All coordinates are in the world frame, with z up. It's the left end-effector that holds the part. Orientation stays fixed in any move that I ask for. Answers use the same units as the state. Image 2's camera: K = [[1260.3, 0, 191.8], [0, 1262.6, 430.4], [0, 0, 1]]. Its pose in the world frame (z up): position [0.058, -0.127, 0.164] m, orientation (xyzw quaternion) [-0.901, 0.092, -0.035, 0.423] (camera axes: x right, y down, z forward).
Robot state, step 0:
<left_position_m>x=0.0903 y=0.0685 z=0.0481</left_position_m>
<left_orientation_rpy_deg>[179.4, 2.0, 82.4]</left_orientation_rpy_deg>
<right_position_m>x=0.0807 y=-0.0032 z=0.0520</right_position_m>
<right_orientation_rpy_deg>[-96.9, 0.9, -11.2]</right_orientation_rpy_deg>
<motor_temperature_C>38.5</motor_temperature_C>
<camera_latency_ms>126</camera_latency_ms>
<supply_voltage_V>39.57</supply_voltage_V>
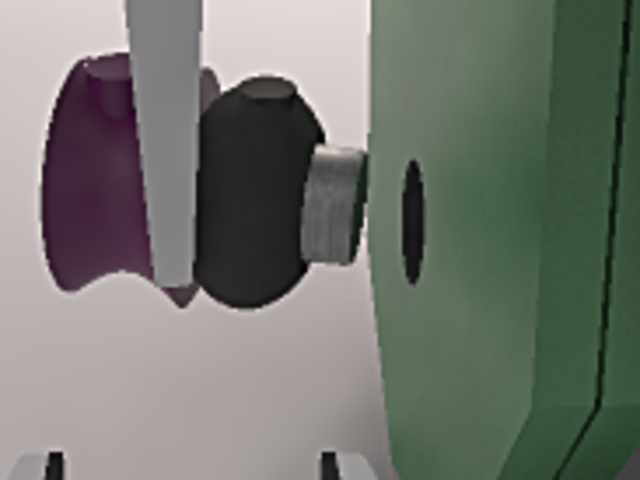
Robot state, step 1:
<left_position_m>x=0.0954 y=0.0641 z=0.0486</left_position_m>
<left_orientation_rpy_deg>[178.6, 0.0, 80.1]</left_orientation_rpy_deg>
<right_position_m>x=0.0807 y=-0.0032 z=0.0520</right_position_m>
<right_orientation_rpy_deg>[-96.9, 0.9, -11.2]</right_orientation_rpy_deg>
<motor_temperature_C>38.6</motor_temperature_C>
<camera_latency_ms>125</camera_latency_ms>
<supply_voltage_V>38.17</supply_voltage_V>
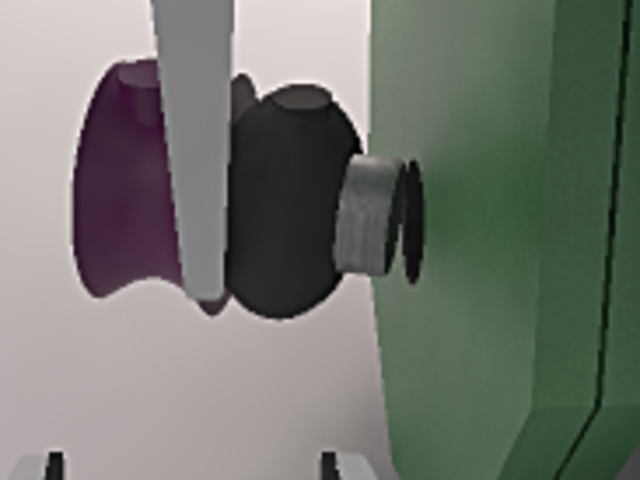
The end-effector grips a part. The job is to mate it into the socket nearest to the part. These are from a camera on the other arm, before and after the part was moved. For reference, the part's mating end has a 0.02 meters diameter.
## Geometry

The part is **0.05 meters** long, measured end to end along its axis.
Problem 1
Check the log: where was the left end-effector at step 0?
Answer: x=0.0903 y=0.0685 z=0.0481

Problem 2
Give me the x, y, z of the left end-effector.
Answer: x=0.0954 y=0.0641 z=0.0486
